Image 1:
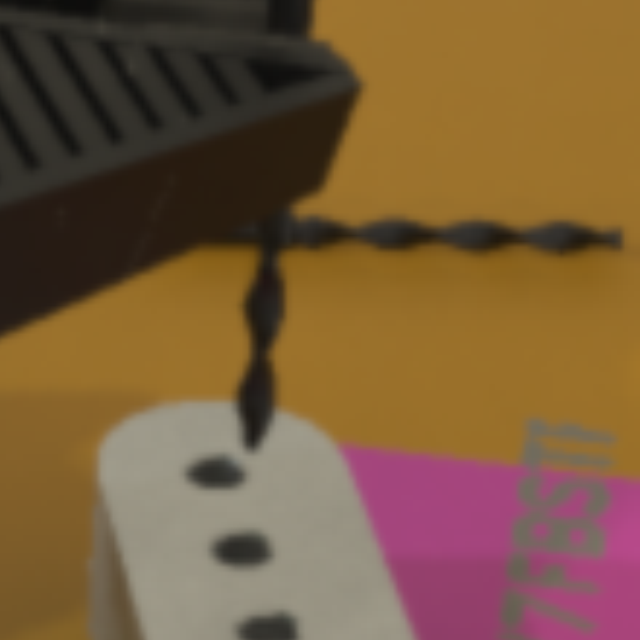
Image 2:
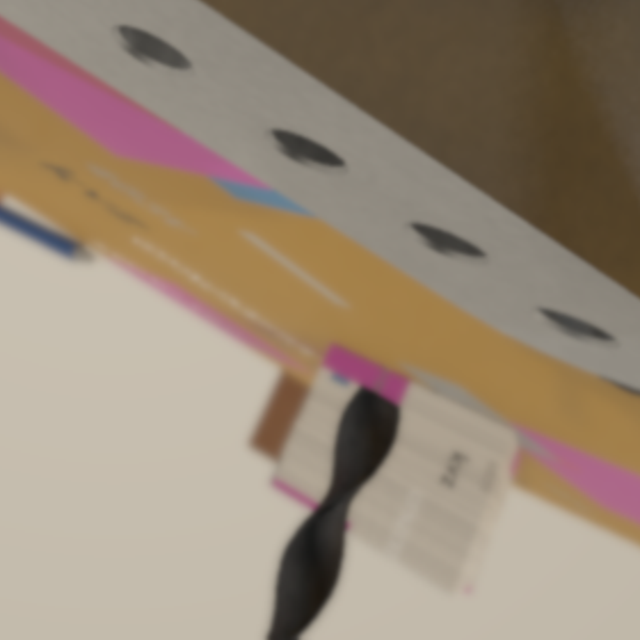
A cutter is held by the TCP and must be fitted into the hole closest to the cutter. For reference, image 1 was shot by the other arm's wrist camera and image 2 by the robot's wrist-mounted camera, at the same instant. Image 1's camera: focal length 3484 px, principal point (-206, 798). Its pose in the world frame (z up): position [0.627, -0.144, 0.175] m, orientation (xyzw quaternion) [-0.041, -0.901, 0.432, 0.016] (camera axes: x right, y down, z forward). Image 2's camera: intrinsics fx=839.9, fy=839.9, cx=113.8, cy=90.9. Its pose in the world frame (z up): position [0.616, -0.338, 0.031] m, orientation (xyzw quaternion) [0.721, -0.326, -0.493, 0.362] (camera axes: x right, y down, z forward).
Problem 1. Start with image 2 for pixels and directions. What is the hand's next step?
It's lined up and straight, so guide it straight in.
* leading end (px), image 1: (251, 441)
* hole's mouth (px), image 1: (241, 548)
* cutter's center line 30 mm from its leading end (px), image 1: (283, 91)
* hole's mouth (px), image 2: (445, 243)
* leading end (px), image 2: (381, 396)
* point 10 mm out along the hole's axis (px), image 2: (382, 395)
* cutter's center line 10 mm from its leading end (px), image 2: (311, 563)
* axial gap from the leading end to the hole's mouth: 10 mm
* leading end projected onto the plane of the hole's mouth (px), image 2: (445, 244)
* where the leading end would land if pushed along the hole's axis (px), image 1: (241, 547)
